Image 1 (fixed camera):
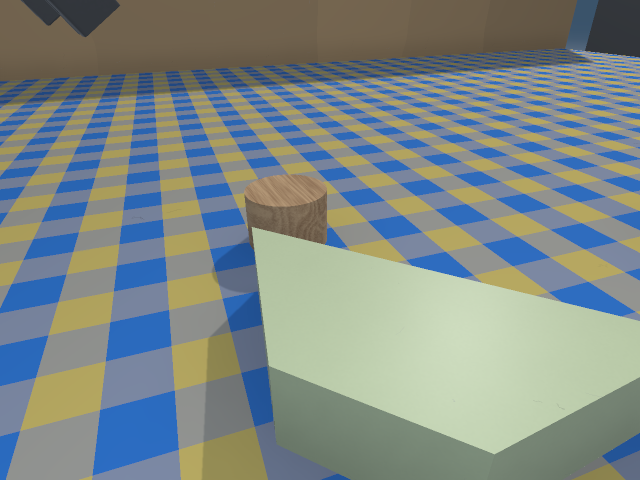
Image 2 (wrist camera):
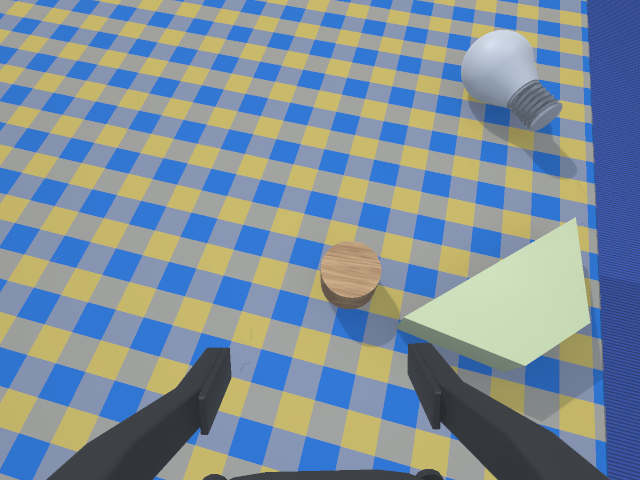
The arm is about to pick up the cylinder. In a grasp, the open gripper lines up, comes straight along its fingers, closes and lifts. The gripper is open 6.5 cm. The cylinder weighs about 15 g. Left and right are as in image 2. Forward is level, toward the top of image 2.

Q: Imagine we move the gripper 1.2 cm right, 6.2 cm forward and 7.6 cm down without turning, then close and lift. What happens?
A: It's held firmly, and lifts cleanly.

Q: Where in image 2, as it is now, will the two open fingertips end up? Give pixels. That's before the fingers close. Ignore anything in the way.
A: (286, 274) and (393, 272)
